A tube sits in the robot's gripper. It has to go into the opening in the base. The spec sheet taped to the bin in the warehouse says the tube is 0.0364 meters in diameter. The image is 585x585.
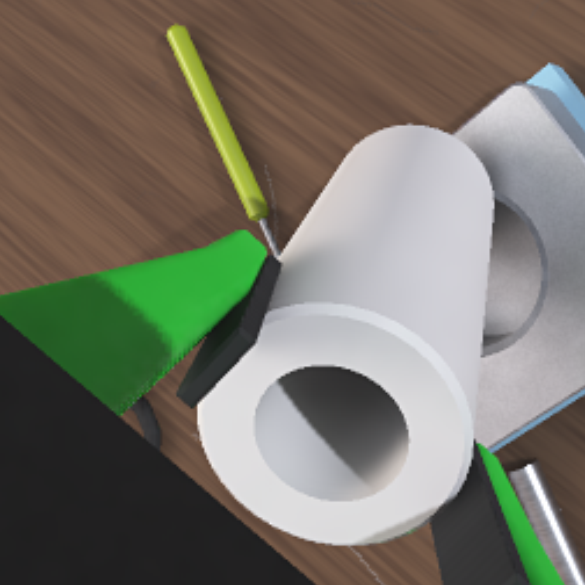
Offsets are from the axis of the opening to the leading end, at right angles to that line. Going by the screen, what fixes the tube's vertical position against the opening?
Bring it lower
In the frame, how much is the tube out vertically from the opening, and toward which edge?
17.3 mm, toward the top edge
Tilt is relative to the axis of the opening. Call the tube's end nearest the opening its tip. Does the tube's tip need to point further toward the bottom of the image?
Yes
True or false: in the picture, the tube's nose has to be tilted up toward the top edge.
False
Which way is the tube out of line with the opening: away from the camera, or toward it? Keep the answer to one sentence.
It is out of line away from the camera.
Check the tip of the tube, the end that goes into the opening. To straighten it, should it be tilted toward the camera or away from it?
Toward the camera
